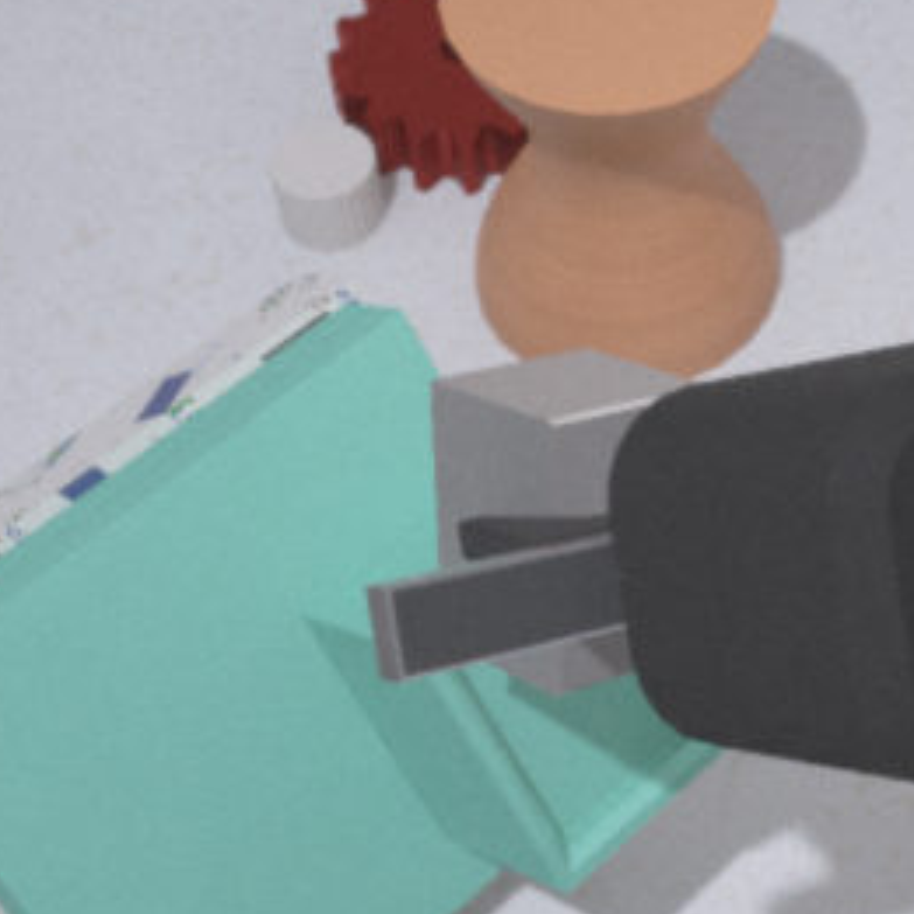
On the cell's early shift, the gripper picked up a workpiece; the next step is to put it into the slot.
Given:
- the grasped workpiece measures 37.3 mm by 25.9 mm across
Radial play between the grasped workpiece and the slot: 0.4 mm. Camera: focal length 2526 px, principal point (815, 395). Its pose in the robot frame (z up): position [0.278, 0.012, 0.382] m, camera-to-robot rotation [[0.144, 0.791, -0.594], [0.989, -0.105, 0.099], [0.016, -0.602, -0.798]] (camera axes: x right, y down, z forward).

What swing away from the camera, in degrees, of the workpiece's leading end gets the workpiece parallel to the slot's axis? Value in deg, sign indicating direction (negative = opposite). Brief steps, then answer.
If it were straight, the workpiece would be seen about 31° from end-on
It's seen about 37° from end-on
Its back end leans 37 - 31 = 6° away from the camera, so its leading end points towards the camera
Answer: 6
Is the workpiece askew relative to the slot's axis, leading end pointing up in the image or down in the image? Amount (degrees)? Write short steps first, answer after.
Leading end at (512, 492)
10 mm back along its center line: (553, 508)
If it were straight, that would be at (549, 500)
The difference has a component of 6.0 px down in the image
At about 7.34 px/mm, that's 6.0 / 7.34 = 0.8 mm
Its back end leans asin(0.8 / 10) = 5° that way, so its leading end points up in the image
Answer: Up, 5°
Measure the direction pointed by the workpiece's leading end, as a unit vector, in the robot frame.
[-0.68, -0.55, -0.48]
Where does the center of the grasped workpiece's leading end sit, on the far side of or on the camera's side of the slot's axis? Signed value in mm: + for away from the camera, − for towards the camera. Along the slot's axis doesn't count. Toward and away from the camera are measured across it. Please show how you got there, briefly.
Leading end at (512, 492), slot at (581, 702)
Gap along the axis ≈ 15.0 mm
Pushed straight in, it lands at (460, 480)
Its miss has a component of 180.1 px towards the camera
Scale that way ≈ 5.81 px/mm
Offset = 180.1 / 5.81 = 31.0 mm
Answer: -31.0
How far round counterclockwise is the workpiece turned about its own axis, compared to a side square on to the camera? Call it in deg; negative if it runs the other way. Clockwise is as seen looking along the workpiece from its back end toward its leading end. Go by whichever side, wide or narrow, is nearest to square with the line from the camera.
29
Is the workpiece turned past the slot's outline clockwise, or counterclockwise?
clockwise
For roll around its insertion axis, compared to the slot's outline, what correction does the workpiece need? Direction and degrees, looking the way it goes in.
Counterclockwise 26°
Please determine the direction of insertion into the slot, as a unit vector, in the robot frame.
[-0.63, -0.50, -0.60]
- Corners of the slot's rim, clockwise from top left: (454, 659), (587, 548), (699, 741), (575, 854)
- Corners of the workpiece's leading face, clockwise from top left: (431, 382), (580, 352), (587, 594), (443, 634)
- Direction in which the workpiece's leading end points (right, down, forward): [-0.65, -0.19, 0.73]
